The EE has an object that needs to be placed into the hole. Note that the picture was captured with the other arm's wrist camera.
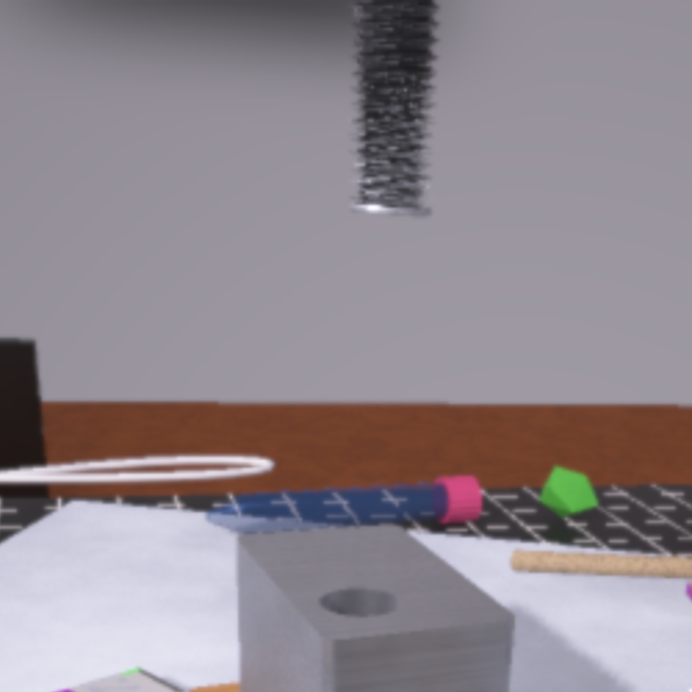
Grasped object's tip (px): (390, 213)
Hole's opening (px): (360, 602)
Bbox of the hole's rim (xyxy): [319, 588, 400, 616]
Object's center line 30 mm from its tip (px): (395, 33)
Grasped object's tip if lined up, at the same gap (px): (368, 214)
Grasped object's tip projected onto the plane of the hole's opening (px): (380, 583)
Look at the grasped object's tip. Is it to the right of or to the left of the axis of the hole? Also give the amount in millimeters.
Right, 4.1 mm
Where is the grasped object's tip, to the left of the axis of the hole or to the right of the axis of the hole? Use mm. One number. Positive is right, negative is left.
4.1
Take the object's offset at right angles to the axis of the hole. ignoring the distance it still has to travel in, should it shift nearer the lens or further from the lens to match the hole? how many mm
nearer the lens, 11.7 mm
